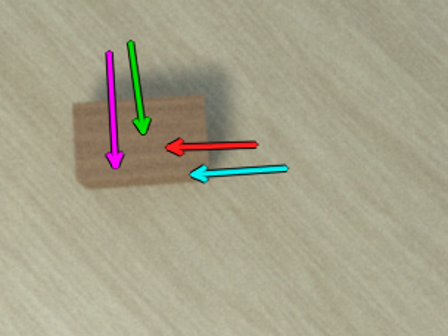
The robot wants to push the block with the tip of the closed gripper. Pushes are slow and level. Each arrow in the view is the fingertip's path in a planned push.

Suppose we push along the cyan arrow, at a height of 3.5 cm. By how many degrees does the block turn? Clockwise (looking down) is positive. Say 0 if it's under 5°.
15
